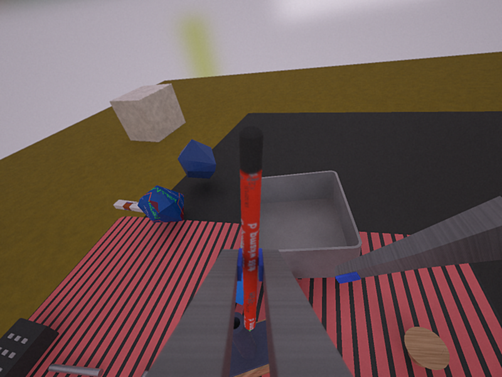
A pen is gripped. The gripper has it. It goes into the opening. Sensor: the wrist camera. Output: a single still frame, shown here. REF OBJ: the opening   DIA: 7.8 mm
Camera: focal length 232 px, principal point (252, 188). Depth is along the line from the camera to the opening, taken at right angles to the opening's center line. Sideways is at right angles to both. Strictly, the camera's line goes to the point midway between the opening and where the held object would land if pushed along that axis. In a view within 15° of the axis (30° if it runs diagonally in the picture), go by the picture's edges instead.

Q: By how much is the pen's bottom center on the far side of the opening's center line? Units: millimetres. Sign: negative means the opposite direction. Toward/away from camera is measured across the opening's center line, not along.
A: -10
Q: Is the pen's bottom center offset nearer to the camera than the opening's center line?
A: Yes
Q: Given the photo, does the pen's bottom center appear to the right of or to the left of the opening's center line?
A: Right
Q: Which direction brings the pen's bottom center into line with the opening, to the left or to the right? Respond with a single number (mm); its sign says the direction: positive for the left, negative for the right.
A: +7
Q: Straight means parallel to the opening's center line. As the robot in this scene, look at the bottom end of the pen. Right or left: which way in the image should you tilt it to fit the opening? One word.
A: right
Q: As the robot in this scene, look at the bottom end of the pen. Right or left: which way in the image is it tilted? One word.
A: left
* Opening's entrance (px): (234, 322)
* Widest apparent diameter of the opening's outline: 13 px
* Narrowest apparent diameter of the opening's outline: 11 px
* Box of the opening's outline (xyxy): [228, 316, 240, 328]
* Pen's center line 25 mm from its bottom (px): (250, 312)
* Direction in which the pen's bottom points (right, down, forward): [-0.01, 0.79, 0.61]
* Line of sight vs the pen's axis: 21°
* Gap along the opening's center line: 0 mm
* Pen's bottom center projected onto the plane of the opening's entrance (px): (249, 330)
